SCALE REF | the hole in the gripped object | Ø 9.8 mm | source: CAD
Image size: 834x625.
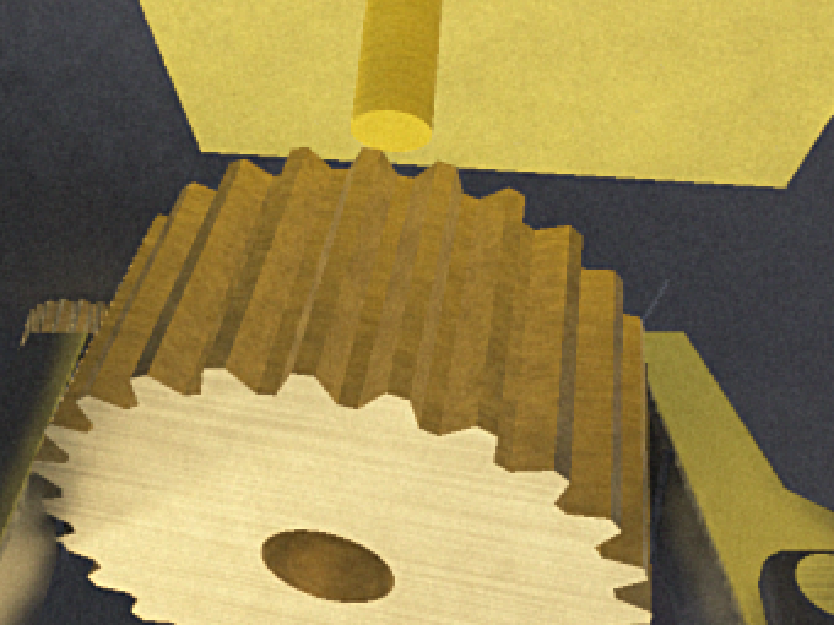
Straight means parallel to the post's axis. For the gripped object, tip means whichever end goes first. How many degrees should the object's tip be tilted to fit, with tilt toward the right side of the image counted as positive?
-6.5°
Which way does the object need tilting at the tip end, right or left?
Left
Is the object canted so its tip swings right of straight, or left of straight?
Right
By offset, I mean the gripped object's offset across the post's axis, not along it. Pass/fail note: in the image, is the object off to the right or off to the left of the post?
Off to the right
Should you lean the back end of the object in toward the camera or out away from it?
away
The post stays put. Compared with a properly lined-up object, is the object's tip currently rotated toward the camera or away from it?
The tip is rotated 19.5° away from the camera.
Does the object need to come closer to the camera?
No.
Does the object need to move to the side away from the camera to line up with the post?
Yes
